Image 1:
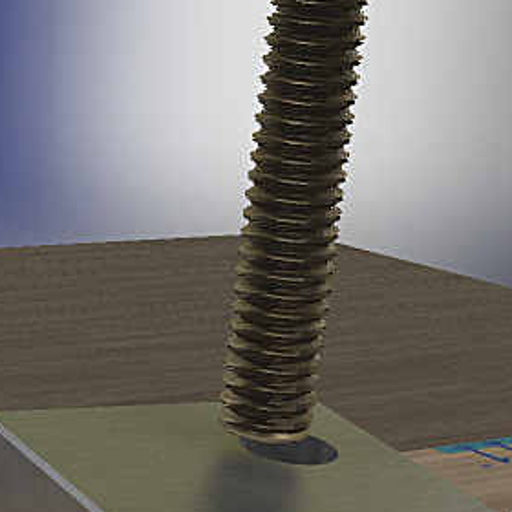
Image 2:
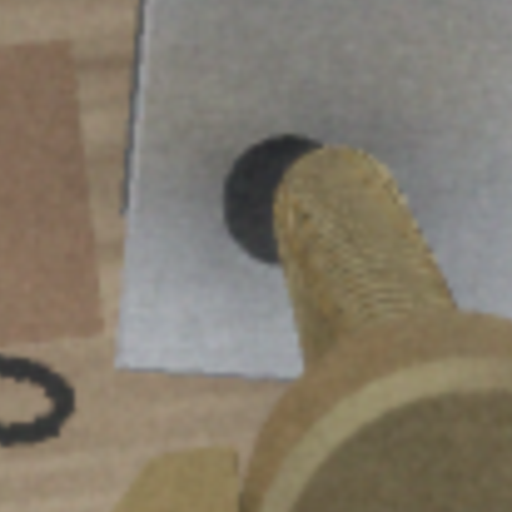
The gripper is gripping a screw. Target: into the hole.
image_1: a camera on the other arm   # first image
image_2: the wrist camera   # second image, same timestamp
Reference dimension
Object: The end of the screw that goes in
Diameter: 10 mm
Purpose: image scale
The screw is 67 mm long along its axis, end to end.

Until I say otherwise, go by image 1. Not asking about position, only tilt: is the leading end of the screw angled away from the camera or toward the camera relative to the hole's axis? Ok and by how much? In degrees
away, 1 degree

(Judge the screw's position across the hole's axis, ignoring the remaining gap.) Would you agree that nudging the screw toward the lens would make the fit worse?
Yes

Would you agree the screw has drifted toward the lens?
Yes

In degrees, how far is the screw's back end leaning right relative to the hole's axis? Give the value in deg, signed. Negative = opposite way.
-1

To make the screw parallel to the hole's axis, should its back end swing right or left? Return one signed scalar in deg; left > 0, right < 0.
-1
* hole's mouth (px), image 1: (288, 446)
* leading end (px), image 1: (264, 427)
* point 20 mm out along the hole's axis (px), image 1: (317, 262)
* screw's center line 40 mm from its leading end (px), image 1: (313, 43)
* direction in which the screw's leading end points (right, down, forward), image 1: [-0.08, 0.96, 0.26]
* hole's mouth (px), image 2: (288, 201)
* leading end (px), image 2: (336, 207)
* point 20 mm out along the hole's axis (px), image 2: (299, 269)
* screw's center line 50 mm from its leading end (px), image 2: (421, 446)
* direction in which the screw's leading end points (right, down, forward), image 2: [-0.08, -0.01, 1.00]
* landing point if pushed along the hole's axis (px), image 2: (334, 200)
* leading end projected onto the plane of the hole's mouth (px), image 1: (260, 449)

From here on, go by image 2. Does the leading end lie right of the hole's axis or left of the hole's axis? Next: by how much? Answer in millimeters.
right, 4 mm

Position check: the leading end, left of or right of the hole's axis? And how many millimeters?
right, 4 mm

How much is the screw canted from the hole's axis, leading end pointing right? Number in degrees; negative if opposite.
-1

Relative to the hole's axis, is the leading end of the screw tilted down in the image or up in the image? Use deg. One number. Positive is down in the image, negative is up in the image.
0
